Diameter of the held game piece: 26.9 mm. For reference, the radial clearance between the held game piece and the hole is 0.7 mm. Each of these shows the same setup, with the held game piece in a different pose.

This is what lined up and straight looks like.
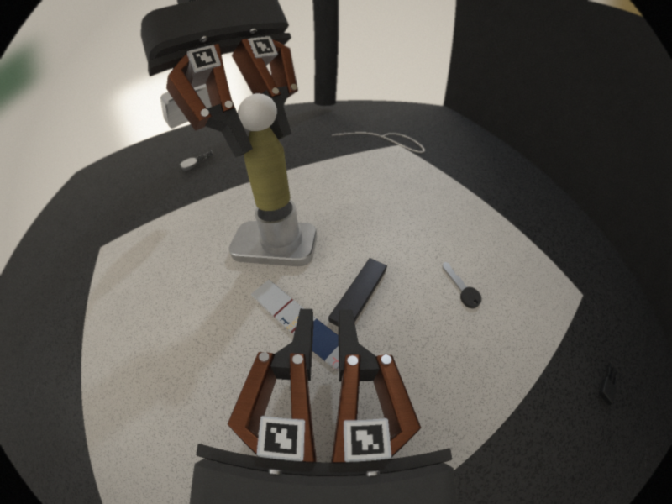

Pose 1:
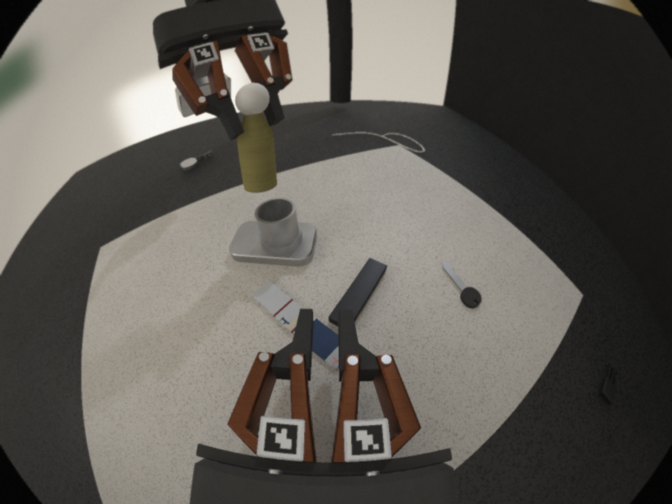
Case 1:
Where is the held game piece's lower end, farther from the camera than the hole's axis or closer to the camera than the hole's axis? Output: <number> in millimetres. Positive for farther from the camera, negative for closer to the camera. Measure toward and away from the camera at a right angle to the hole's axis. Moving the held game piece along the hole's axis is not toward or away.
16.2

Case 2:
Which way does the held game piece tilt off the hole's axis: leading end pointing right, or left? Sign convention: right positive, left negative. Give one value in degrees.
-5

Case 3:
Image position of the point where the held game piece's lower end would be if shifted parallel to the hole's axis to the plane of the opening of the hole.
(264, 200)

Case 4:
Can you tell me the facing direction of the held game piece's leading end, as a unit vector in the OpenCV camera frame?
[-0.03, 0.77, 0.64]

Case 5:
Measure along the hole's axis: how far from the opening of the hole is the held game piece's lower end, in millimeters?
14.7 mm

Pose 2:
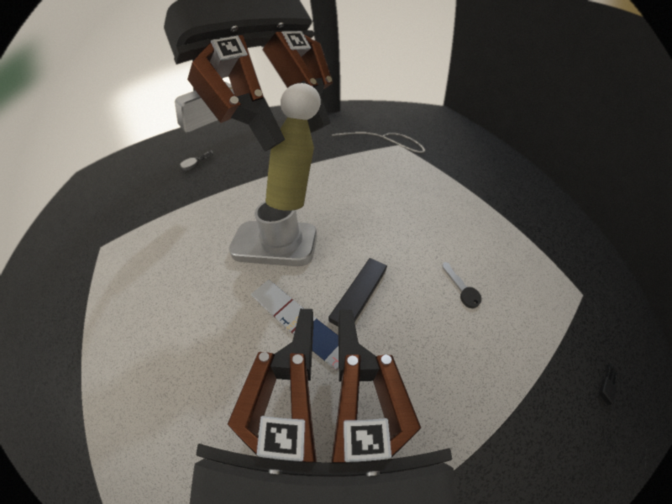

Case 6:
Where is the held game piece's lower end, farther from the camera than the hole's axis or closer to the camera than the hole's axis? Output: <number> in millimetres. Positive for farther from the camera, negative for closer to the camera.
-16.0

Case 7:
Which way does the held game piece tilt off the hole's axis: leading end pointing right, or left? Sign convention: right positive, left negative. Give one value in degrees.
-16

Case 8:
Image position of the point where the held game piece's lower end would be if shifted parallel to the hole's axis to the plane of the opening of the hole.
(287, 220)

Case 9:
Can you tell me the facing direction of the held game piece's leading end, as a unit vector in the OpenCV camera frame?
[-0.20, 0.82, 0.53]

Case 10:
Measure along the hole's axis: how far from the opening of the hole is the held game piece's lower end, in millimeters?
15.9 mm

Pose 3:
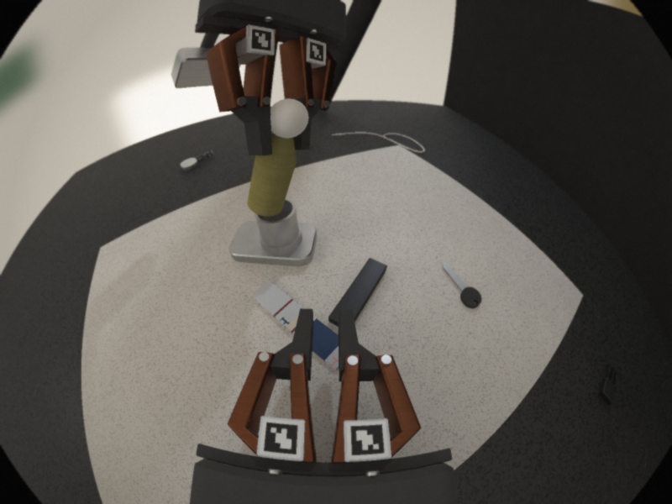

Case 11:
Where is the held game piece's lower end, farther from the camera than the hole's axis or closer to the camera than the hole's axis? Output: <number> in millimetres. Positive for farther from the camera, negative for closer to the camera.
-3.2

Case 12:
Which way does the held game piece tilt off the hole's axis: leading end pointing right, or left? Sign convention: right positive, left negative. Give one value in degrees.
-20

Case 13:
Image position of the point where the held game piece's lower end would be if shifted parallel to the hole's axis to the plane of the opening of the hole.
(267, 214)

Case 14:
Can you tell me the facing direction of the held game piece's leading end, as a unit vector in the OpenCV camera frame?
[-0.36, 0.63, 0.69]

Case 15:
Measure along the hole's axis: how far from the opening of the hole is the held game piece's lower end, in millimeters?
9.2 mm

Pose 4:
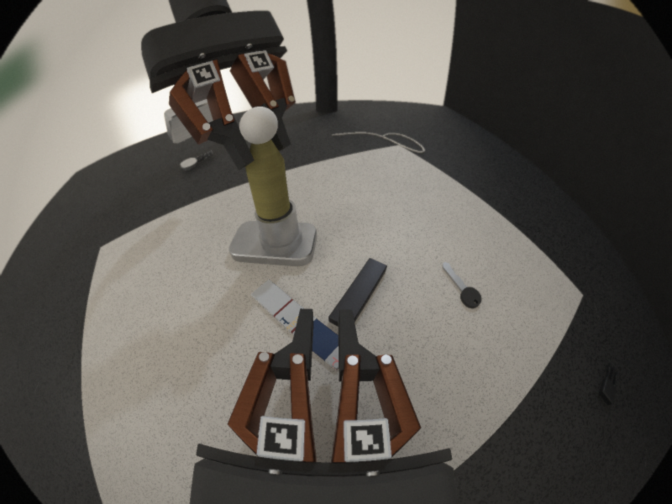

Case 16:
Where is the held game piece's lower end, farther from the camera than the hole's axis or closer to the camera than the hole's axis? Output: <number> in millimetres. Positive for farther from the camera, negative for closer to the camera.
1.6

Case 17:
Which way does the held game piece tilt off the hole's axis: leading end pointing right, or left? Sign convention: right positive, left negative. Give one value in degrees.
-1

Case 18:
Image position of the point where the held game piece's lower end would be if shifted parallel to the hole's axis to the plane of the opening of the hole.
(273, 208)

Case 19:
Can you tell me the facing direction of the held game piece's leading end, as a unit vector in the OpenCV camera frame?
[-0.02, 0.65, 0.76]

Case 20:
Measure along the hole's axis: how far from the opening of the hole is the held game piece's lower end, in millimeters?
0.6 mm

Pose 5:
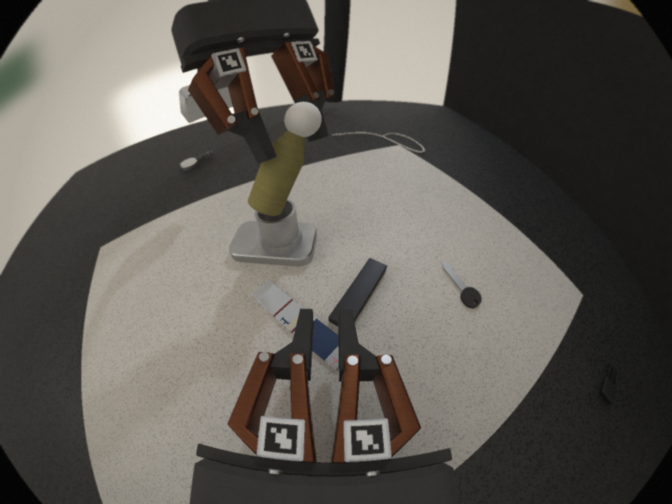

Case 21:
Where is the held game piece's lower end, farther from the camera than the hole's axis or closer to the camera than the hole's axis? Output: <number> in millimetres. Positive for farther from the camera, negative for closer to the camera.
-4.9

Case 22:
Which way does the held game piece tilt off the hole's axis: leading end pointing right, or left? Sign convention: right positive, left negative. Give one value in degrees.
-32

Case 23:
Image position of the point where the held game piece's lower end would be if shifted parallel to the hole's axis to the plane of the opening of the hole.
(266, 215)

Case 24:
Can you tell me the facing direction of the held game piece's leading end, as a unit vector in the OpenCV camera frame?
[-0.46, 0.77, 0.44]

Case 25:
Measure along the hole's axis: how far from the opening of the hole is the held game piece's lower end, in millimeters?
8.9 mm

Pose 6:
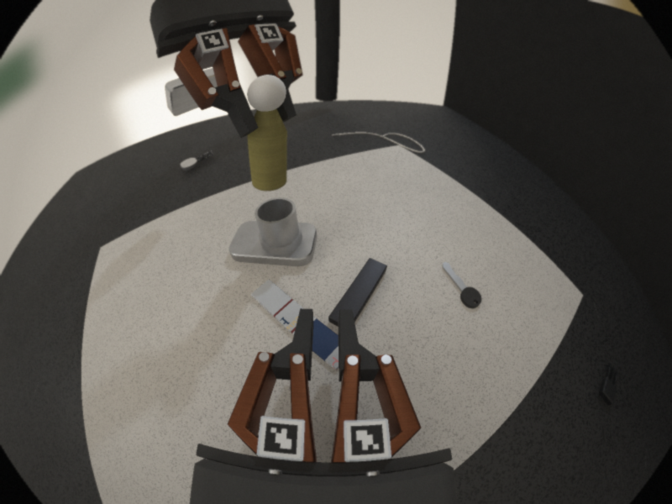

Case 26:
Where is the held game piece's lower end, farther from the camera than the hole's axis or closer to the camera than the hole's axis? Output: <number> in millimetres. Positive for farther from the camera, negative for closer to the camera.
10.4

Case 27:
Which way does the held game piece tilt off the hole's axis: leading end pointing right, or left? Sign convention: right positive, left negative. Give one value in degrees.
-6

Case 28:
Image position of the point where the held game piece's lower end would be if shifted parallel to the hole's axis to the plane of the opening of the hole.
(273, 202)

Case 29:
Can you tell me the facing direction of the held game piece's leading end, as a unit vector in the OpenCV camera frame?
[-0.12, 0.63, 0.76]

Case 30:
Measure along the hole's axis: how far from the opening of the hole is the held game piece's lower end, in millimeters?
20.0 mm

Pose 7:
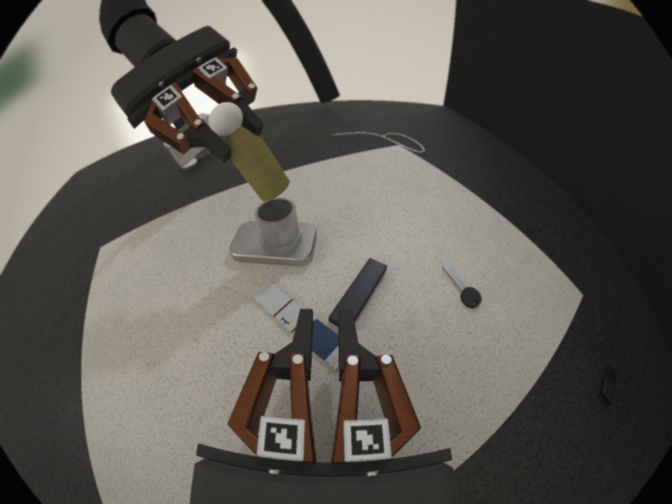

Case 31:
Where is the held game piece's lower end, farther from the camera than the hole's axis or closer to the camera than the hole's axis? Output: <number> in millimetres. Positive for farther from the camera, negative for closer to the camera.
11.1

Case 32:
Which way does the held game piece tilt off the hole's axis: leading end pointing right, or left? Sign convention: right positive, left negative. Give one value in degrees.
22

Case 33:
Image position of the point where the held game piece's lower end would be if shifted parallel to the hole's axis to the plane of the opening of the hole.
(277, 200)

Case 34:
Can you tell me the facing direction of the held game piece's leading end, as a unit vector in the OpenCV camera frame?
[0.41, 0.62, 0.67]

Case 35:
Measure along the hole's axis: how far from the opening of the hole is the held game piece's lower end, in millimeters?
10.6 mm
